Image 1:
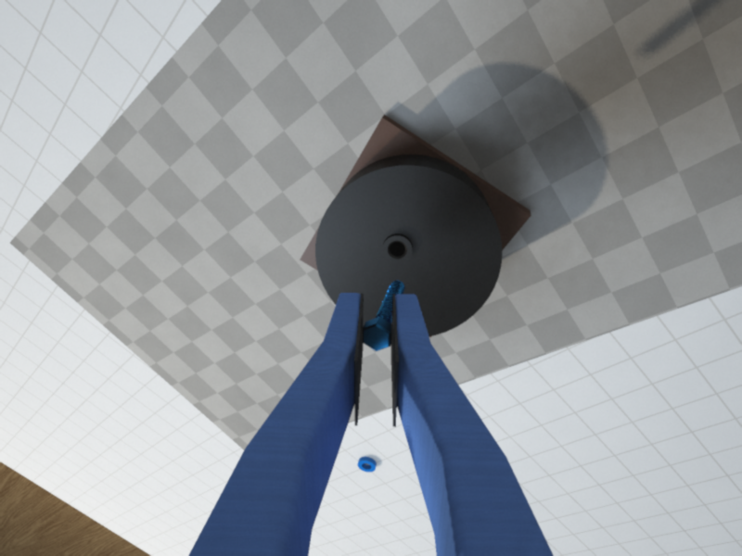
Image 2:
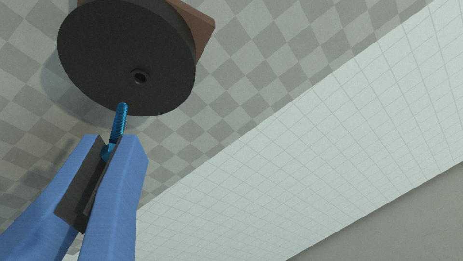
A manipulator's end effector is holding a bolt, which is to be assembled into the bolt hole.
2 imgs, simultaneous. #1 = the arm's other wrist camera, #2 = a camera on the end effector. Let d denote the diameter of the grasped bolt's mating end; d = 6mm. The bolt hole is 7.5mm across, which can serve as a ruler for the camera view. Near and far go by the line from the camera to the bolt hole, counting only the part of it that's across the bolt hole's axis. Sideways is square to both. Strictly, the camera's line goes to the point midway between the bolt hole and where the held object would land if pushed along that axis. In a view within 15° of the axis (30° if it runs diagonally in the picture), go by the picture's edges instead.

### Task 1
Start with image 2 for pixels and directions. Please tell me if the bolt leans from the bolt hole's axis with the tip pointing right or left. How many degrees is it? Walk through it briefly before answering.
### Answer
Tip at [123, 106]
30 mm back along its center line: [115, 143]
If it were straight, that would be at [108, 144]
The difference has a component of 6.3 px right
At about 2.21 px/mm, that's 6.3 / 2.21 = 2.9 mm
Its tail end leans asin(2.9 / 30) = 6° that way, so its tip points left
Answer: Left, 6 degrees
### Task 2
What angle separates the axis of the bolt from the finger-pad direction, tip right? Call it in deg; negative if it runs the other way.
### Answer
-12
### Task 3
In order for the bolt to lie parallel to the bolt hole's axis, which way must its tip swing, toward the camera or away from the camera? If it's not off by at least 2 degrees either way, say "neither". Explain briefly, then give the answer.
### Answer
If it were straight, the bolt would be seen about 43° from end-on
It's seen about 40° from end-on
Its tail end leans 43 - 40 = 3° toward the camera, so its tip points away from the camera
Answer: Toward
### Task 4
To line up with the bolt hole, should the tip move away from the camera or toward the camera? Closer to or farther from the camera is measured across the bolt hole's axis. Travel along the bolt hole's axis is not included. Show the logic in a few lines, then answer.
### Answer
Image 2: tip at [123, 106], bolt hole at [139, 78]
Image 1: tip at [397, 286], bolt hole at [397, 249]
Let g be the gap along the axis, d the offset away from image 2's camera, and s the offset to the right in image 2
s ≈ -3.6 mm
In image 2 it looks 18.8 mm out along the axis: 0.59 g + 0.81 d + 0.01 s = 18.8
In image 1 it looks 14.5 mm out along the axis: 0.36 g - 0.85 d - 0.38 s = 14.5
Solving: g = 33.6 mm, d = -1.2 mm
Answer: Away
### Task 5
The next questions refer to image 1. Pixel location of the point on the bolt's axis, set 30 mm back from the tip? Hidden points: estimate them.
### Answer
[382, 323]
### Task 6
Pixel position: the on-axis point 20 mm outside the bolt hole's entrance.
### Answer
[394, 266]
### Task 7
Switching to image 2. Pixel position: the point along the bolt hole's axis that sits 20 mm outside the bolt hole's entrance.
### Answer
[133, 95]
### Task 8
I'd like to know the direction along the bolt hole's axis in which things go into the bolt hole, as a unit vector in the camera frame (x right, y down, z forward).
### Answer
[-0.10, -0.71, 0.70]
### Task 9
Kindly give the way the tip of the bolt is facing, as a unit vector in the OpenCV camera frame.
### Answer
[-0.21, -0.70, 0.69]
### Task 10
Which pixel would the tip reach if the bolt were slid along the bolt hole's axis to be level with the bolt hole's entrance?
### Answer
[134, 75]
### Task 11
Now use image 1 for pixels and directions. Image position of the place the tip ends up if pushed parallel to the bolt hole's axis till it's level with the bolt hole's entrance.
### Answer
[402, 255]
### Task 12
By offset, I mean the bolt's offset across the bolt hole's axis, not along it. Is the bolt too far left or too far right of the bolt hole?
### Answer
right
